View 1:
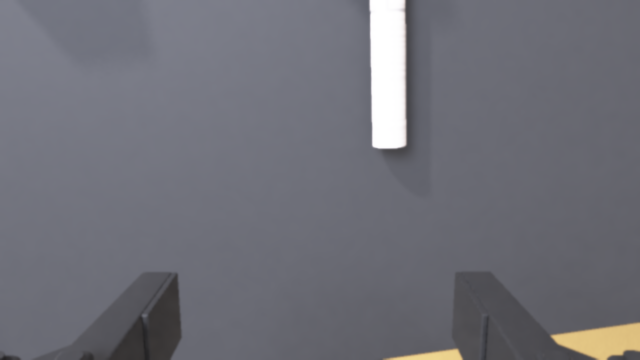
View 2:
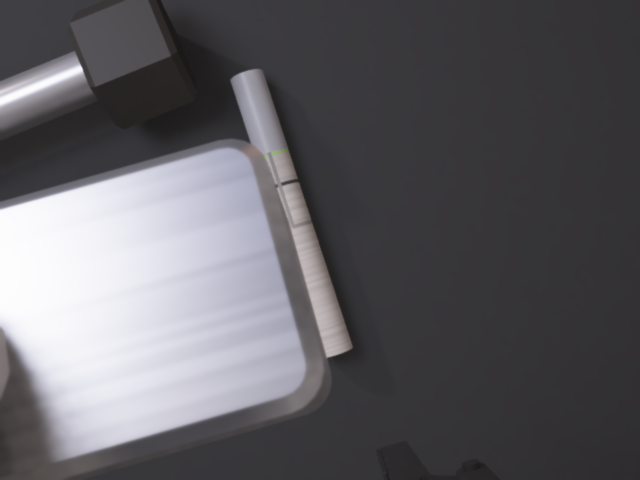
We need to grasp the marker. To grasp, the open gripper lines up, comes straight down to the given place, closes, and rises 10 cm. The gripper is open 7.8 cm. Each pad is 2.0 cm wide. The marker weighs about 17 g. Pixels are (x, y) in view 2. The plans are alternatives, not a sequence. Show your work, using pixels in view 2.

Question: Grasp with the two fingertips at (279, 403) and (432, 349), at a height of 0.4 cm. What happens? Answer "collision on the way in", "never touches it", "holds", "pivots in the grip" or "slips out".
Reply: Way in: clear.
Between the pads: nothing. They close 0.4 cm to the side of it.
Answer: never touches it

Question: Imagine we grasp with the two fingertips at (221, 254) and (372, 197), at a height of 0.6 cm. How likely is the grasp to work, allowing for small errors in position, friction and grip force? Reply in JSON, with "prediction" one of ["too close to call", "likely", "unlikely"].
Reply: Way in: clear.
The fingers overlap it by 1.0 cm from their tips.
Width at the pads: 1.6 cm
Once gripped, the pads press on it head-on.
Weight: about 17 g
Center of mass: (291, 212), 0.7 cm horizontally from the middle of where it's gripped
The pads can hold that.
Answer: {"prediction": "likely"}

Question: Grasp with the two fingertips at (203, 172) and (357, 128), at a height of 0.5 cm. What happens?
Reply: Way in: clear.
The fingers overlap it by 1.2 cm from their tips.
Width at the pads: 1.5 cm
Once gripped, the pads press on it head-on.
Weight: about 17 g
Center of mass: (291, 212), 3.0 cm horizontally from the middle of where it's gripped
The pads can hold that.
Answer: It's held firmly, and lifts cleanly.
